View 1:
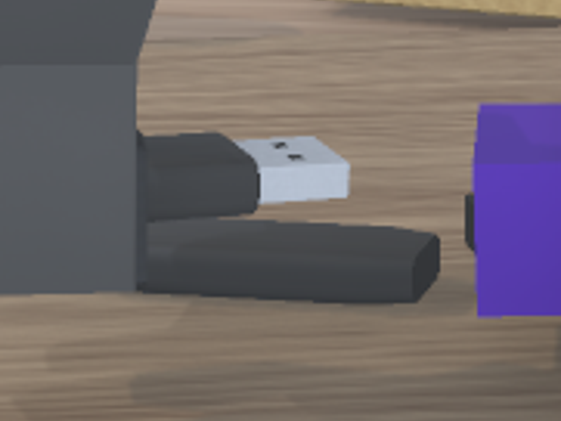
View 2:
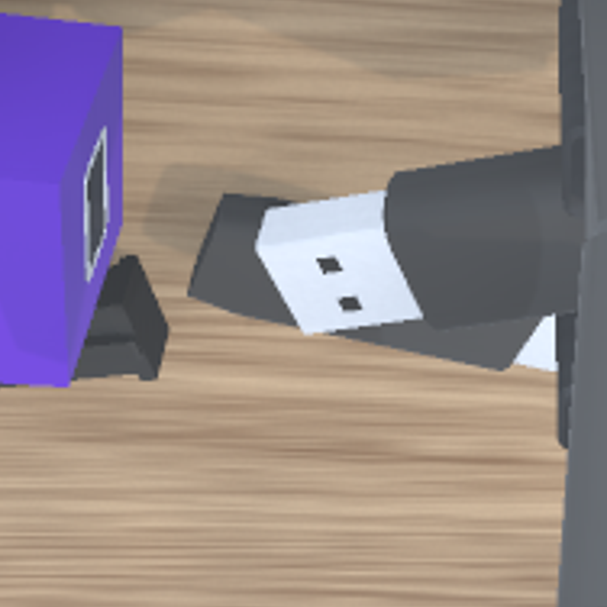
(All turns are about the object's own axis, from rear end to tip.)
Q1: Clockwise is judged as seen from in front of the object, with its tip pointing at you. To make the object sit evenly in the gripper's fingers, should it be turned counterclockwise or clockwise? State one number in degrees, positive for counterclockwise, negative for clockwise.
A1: 0
